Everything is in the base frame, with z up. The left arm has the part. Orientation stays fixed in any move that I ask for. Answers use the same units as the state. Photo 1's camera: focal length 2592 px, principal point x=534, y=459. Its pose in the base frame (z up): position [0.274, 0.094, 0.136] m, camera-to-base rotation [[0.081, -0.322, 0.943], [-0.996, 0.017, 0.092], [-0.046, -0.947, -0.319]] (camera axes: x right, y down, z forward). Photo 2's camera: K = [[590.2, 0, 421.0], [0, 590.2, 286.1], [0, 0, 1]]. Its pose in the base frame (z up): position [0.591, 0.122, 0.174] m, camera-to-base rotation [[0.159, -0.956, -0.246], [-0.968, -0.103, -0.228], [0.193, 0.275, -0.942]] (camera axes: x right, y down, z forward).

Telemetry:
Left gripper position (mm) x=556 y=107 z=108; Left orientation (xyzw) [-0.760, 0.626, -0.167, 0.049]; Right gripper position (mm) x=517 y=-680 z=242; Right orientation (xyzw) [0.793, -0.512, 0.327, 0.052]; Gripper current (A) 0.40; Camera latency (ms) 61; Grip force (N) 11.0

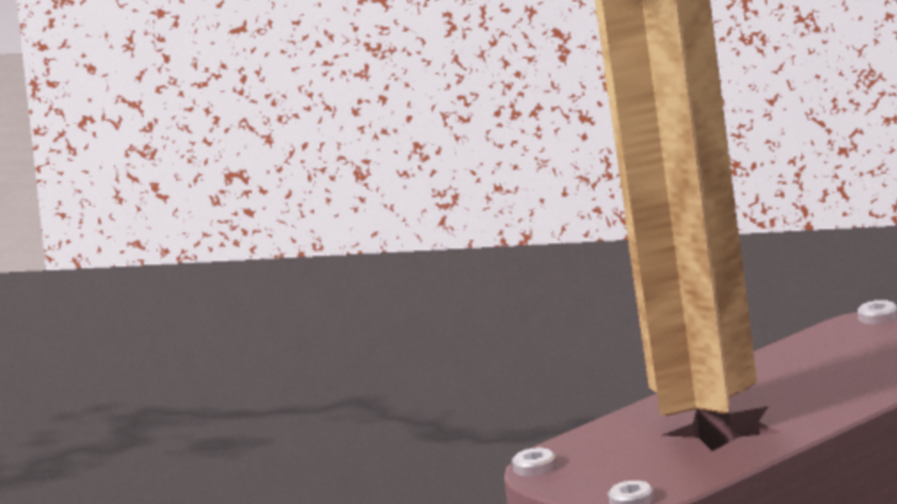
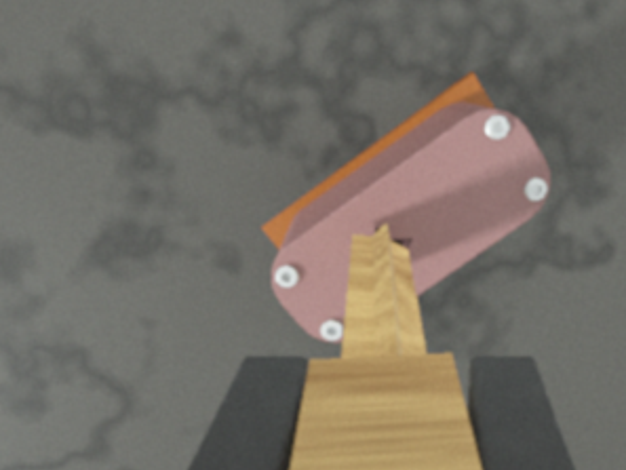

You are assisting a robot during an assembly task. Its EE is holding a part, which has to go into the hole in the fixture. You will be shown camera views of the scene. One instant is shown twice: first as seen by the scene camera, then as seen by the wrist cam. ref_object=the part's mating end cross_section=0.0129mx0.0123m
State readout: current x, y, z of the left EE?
x=556 y=107 z=108
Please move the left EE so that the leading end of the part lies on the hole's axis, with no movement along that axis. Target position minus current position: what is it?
x=-2 y=-2 z=0
